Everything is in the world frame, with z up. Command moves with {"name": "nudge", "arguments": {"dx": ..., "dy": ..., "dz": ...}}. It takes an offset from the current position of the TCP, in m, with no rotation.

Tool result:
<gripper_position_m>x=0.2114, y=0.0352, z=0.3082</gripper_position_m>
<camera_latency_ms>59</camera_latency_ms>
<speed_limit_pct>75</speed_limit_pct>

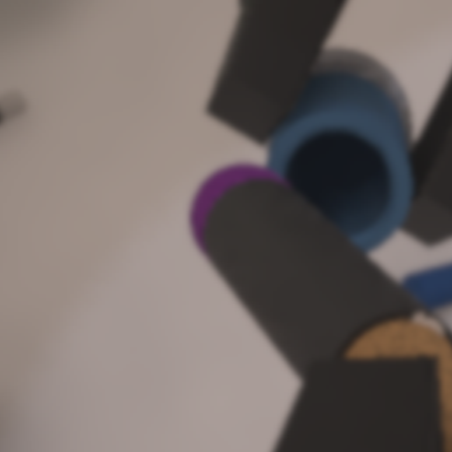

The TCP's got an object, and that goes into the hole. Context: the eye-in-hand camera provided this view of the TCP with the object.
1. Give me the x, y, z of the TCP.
x=0.2114, y=0.0352, z=0.3082
